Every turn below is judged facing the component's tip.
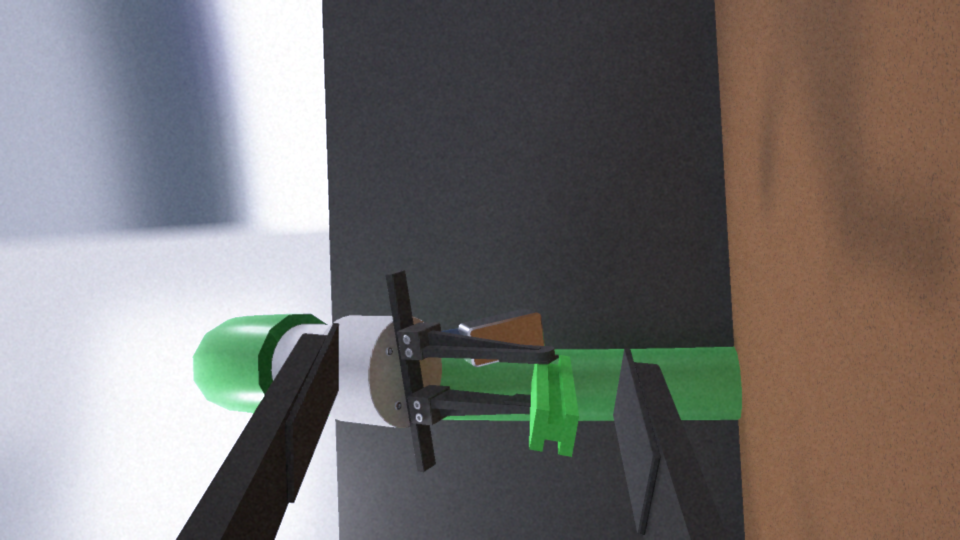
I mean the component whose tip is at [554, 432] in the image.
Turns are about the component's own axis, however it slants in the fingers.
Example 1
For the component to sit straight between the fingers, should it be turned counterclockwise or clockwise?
Counterclockwise
